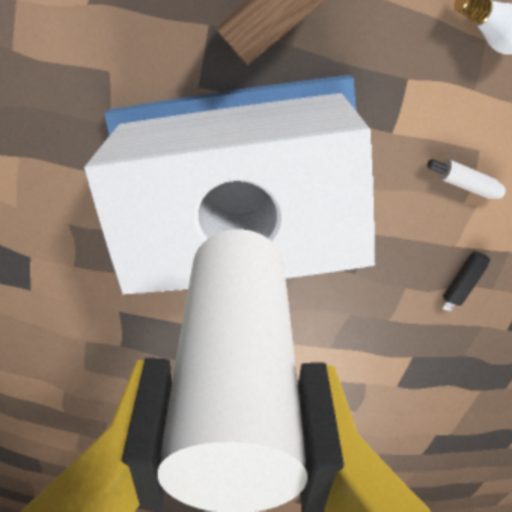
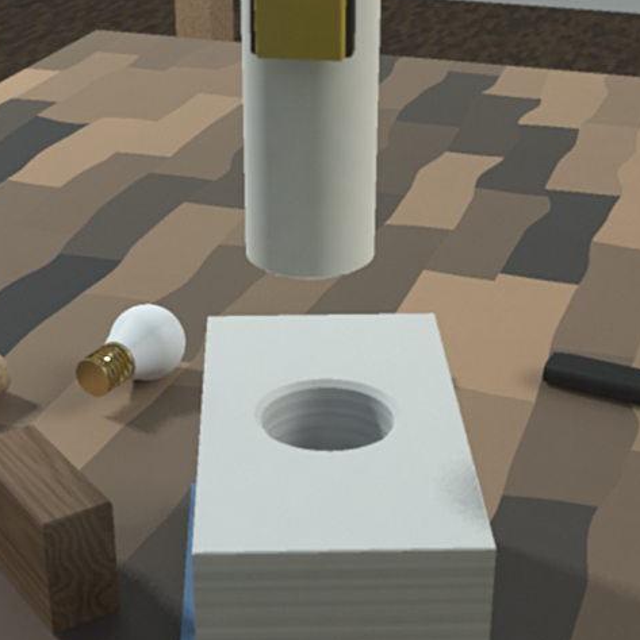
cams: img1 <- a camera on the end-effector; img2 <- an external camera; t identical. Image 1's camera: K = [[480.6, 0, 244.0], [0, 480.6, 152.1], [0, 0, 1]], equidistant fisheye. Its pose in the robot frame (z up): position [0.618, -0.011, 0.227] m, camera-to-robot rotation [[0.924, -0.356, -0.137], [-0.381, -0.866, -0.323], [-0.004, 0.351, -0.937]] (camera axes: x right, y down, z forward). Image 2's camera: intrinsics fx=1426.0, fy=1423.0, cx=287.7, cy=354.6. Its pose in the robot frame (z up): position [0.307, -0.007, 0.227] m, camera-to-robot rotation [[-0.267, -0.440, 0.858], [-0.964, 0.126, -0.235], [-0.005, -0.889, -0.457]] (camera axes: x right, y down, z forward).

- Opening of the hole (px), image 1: (237, 219)
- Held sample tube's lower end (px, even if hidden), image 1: (238, 267)
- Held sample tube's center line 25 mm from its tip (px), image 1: (236, 319)
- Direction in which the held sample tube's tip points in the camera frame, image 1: [0.00, -0.35, 0.94]
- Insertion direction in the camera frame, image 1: [0.00, -0.35, 0.94]
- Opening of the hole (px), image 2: (327, 413)
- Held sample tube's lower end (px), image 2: (310, 255)
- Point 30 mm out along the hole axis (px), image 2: (328, 295)
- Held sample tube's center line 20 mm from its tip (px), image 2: (310, 169)
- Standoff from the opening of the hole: 3.91 cm
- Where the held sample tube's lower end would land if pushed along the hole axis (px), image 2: (309, 410)
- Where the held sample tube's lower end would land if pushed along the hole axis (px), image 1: (239, 209)

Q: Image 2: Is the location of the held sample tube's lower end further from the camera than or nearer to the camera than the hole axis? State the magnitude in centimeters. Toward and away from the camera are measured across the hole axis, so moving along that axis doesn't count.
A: 0.13 cm further

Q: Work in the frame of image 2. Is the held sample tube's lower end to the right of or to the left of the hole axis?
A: Left

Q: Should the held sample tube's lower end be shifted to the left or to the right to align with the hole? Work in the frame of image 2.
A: Right

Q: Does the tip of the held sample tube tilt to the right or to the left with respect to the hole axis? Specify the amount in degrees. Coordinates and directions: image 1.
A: 0.0°
